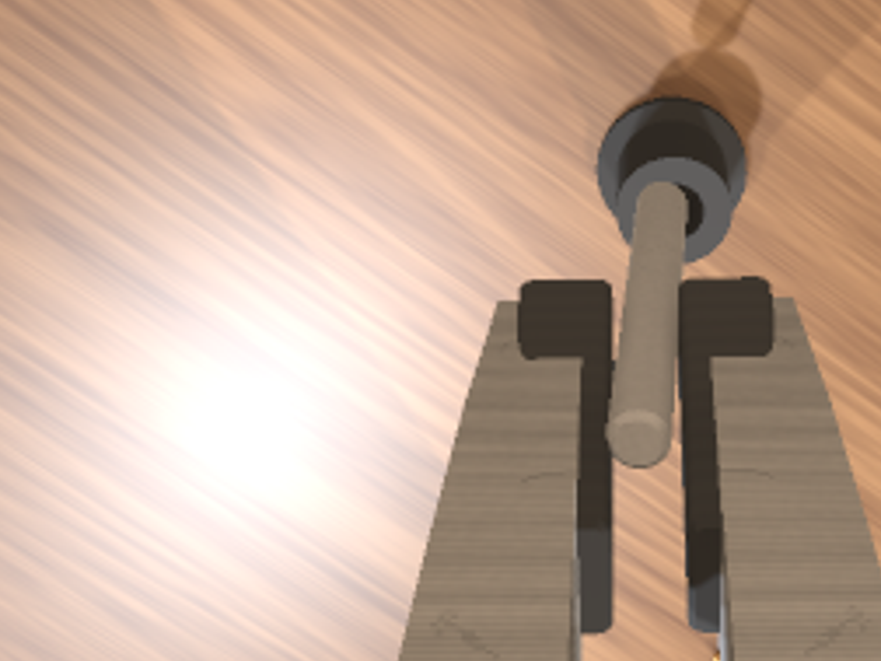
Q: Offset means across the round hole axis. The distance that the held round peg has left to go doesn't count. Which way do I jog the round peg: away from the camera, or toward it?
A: away

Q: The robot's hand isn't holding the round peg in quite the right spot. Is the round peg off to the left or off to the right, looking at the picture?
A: It's off to the left.

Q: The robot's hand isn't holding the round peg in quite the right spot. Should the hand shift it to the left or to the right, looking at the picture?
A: It should shift it to the right.

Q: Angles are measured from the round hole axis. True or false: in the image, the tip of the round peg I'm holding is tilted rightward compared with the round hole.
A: True
